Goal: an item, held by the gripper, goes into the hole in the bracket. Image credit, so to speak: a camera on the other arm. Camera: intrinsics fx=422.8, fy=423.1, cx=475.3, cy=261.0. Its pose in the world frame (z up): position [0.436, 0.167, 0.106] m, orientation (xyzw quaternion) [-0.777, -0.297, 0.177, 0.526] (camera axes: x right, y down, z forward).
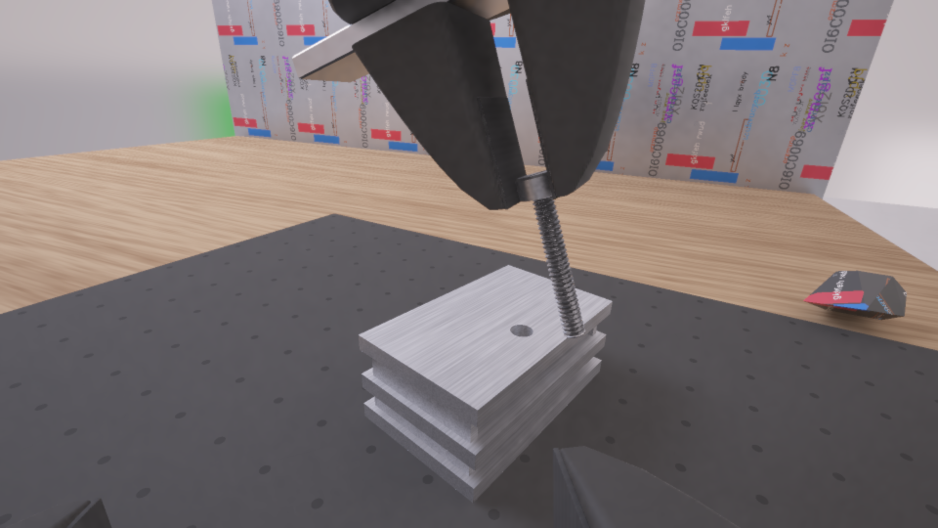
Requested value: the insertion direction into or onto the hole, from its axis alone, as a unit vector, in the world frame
[0.00, 0.00, -1.00]

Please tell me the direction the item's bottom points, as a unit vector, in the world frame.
[0.33, 0.07, -0.94]

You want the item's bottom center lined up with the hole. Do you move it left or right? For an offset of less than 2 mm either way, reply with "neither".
left

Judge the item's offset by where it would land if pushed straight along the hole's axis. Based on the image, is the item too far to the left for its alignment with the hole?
No

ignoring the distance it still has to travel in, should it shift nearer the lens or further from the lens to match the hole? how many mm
further from the lens, 17.9 mm

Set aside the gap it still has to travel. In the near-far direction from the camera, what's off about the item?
It's too near the camera.

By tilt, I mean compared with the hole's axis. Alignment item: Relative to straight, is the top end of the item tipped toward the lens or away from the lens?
The top end is tipped 5.7° away from the lens.

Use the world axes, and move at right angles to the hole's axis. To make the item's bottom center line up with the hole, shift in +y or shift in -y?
+y

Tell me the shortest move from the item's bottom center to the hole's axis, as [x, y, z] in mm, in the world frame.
[-22.1, 8.5, 0.0]

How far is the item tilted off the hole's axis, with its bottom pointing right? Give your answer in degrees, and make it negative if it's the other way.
19.1

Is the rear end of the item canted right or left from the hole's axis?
left
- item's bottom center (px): [574, 333]
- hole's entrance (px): [521, 330]
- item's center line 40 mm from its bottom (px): [540, 189]
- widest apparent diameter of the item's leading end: 22 px
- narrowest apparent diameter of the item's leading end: 9 px
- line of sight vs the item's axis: 65.1°
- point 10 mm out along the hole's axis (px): [524, 303]
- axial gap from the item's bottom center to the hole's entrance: 0.0124 m
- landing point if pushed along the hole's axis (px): [569, 371]
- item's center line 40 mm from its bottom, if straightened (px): [596, 187]
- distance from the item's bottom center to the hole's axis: 0.0237 m
